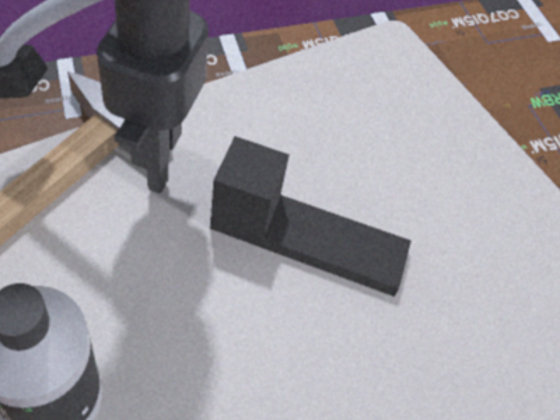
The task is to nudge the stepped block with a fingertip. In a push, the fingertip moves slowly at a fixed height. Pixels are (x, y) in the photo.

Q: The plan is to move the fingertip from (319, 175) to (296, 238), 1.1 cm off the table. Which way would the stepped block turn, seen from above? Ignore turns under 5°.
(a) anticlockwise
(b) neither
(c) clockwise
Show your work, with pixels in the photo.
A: In the photo, it goes mostly down.
The center of mass is at (278, 210). Projected to the push's height, it's at (276, 219).
The push's line passes right of the center of mass.
Pushing down, right of the center of mass, turns it clockwise.
Answer: c
